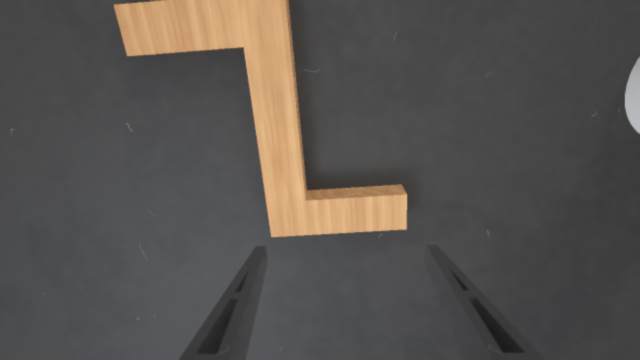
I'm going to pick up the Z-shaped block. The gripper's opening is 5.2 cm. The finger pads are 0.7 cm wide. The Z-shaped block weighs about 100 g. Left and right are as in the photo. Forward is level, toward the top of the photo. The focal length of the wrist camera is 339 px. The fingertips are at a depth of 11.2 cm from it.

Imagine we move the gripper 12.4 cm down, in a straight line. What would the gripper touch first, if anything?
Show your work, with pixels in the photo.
Path of the gripper's tip: (345, 253) to (334, 148)
Height above the table: 15.1 cm to 2.7 cm
Nothing is in the way.
Answer: Nothing

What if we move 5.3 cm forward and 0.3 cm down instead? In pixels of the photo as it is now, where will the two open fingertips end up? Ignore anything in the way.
(257, 89) and (443, 86)
